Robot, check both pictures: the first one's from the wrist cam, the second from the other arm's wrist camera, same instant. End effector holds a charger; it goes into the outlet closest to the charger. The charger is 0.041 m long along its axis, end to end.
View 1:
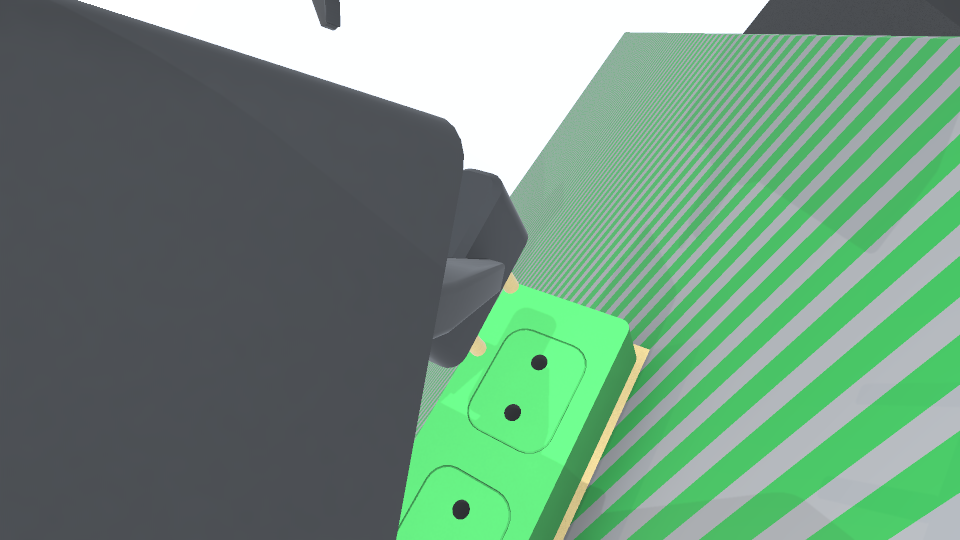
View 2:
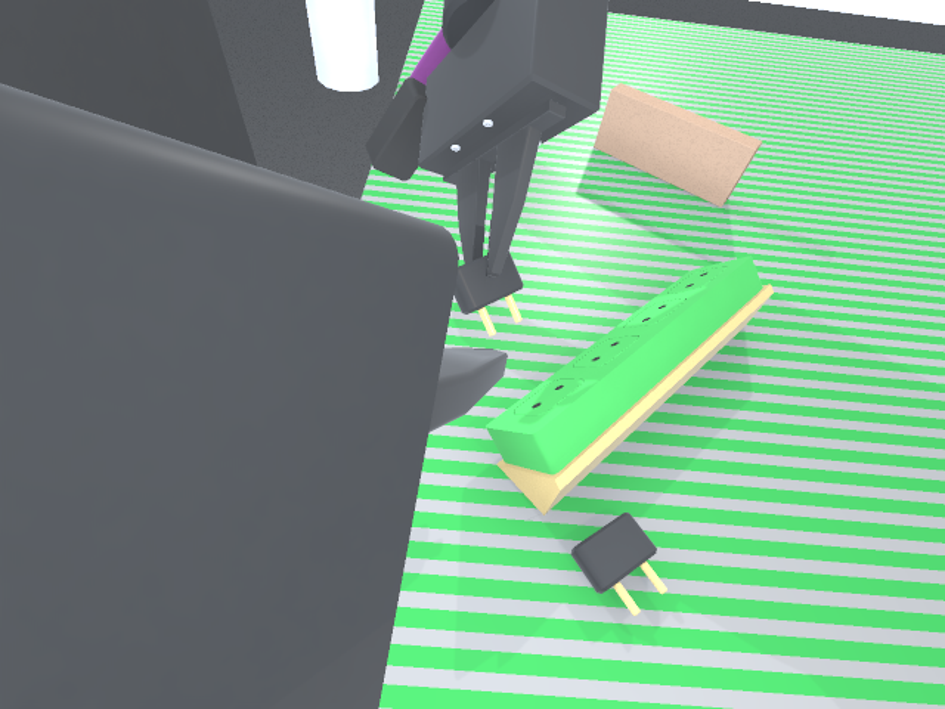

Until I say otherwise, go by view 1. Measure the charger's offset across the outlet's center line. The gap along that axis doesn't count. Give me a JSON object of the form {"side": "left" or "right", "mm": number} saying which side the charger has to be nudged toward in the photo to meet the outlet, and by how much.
{"side": "left", "mm": 3.7}
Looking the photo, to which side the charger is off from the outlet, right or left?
Right
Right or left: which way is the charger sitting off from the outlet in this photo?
right
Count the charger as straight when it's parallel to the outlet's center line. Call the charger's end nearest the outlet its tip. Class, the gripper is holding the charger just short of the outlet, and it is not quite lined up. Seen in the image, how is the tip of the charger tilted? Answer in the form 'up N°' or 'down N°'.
up 6°
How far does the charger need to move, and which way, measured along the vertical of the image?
1.0 mm toward the bottom
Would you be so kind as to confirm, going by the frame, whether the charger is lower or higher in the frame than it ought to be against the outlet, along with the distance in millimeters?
Higher, 1.0 mm
